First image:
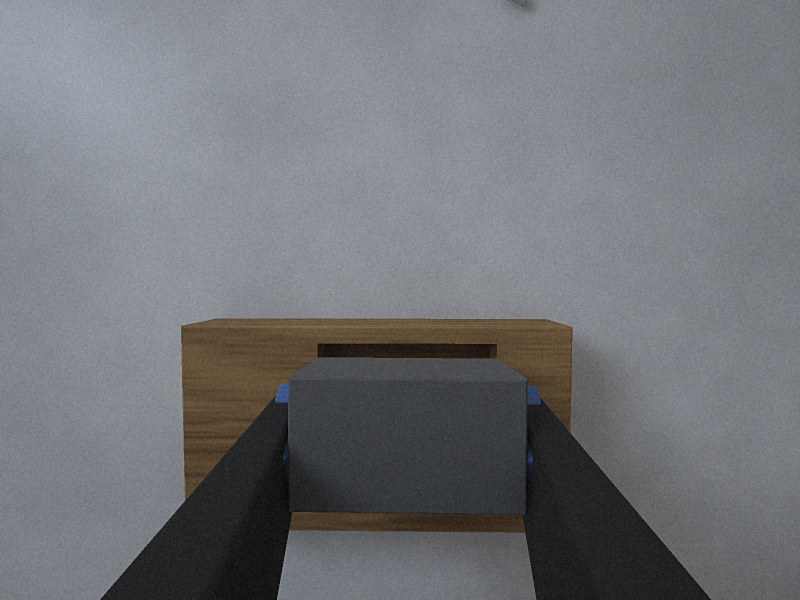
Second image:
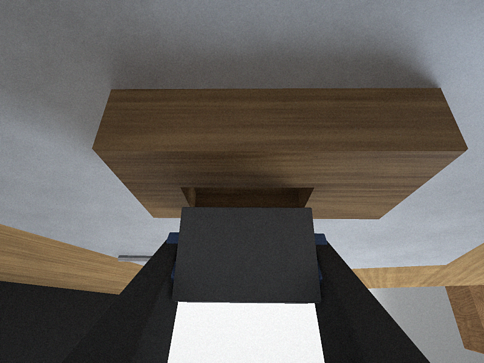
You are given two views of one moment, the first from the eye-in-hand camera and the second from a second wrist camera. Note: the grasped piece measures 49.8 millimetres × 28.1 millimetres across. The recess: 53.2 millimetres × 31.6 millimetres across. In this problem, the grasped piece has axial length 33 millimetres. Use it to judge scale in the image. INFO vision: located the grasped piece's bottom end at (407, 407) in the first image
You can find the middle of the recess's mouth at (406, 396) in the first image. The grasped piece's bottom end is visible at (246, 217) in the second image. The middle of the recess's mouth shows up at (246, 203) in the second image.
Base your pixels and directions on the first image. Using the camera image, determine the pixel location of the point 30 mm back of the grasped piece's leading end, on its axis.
(407, 441)
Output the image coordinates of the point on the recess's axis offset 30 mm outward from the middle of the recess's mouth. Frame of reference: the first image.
(406, 430)
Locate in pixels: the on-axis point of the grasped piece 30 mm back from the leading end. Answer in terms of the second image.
(246, 292)
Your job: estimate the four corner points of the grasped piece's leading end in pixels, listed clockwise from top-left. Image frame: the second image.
(183, 206), (310, 207), (297, 226), (195, 226)
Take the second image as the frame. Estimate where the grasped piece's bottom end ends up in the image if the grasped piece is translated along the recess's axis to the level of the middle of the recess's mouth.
(246, 201)
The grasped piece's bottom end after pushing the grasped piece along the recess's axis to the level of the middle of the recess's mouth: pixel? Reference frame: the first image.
(407, 400)
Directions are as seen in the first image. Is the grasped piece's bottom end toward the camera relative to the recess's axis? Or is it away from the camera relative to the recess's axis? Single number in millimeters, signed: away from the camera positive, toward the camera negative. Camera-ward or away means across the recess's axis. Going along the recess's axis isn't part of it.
1
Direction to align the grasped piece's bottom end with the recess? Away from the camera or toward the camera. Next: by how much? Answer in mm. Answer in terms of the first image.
Toward, 1 mm
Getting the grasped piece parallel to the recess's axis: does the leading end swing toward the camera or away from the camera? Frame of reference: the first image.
Toward
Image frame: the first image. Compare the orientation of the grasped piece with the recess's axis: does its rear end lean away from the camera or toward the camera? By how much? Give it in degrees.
Toward, 3°
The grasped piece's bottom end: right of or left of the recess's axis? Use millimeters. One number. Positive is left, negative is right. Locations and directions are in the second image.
0
